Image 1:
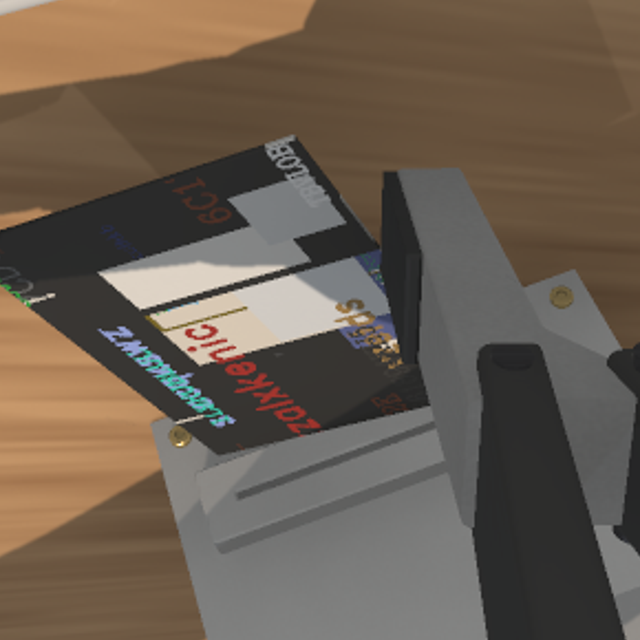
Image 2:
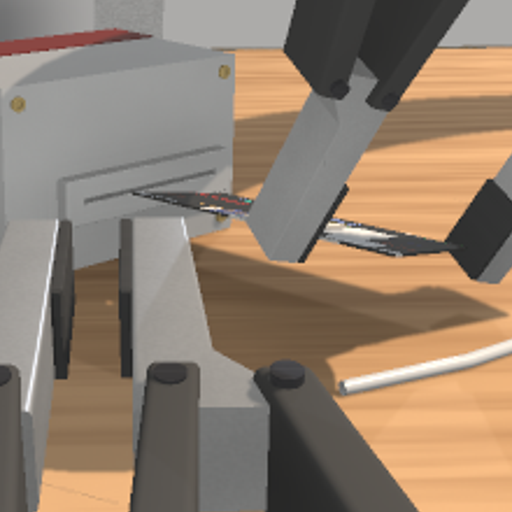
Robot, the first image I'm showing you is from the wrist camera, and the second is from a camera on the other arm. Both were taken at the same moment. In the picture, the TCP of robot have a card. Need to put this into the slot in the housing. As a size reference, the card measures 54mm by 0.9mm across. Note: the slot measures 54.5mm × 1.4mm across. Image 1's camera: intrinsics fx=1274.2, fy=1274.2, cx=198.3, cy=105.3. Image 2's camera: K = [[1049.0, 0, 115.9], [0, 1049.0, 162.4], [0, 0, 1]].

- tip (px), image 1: (348, 423)
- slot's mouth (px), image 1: (370, 446)
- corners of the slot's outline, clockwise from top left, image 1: (240, 490), (497, 396), (500, 402), (242, 496)
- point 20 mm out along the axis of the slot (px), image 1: (355, 395)
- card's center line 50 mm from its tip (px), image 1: (230, 306)
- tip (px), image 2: (180, 193)
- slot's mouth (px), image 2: (153, 186)
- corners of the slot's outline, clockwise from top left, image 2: (87, 199), (212, 170), (212, 174), (88, 203)
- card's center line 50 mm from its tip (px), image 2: (318, 225)
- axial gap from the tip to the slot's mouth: 11.1 mm
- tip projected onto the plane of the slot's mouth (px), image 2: (159, 185)
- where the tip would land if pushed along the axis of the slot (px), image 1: (357, 450)

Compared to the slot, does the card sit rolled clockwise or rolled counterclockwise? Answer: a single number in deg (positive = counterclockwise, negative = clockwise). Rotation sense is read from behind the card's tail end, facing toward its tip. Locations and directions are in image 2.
-15

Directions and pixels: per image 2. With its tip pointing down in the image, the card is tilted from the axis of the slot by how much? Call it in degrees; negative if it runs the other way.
6

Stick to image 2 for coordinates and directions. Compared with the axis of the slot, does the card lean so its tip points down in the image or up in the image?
down

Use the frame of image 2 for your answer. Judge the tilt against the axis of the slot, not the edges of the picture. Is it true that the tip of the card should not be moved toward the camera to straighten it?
Yes

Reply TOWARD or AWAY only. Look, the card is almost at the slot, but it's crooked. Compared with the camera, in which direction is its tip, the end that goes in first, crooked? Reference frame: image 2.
TOWARD

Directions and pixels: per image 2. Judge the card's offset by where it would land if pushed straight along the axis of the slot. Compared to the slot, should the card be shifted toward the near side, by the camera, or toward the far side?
Toward the near side, 2.4 mm.

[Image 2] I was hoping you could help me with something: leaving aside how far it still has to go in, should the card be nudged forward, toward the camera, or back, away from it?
forward

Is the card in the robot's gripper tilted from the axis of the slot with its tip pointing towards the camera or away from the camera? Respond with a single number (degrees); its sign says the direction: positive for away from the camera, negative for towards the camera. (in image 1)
1
